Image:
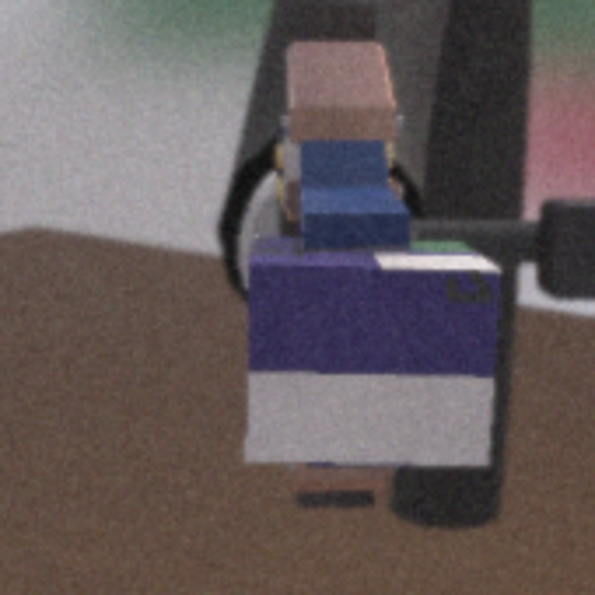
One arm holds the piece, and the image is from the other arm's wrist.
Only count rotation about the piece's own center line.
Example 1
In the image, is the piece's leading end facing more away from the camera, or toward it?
toward
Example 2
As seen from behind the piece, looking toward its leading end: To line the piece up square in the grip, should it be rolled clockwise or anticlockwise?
clockwise
